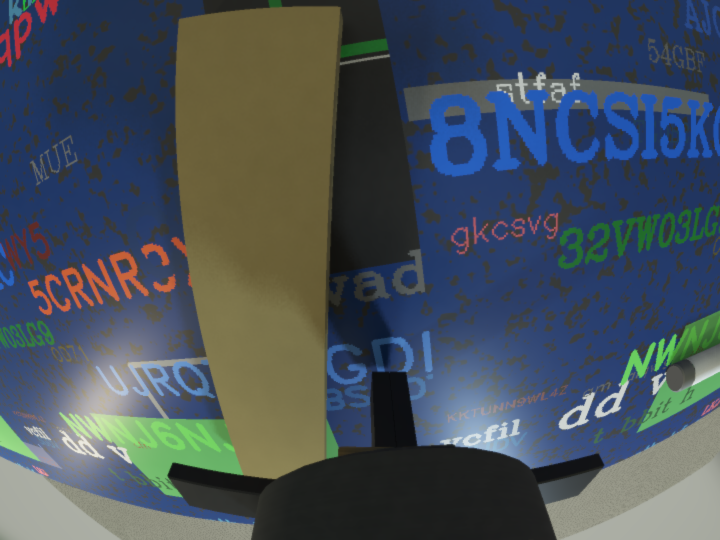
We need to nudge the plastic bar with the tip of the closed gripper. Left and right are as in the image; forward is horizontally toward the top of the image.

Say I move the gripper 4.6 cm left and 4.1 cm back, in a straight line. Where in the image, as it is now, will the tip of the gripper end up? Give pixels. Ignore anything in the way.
(288, 439)

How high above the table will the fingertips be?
0.5 cm

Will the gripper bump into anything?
Yes

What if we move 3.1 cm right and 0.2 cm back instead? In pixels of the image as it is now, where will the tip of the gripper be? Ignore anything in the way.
(461, 383)

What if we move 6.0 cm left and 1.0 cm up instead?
(234, 395)

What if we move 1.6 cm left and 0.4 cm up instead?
(347, 389)

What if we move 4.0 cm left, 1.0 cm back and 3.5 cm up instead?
(277, 467)

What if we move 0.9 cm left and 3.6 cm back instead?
(363, 435)
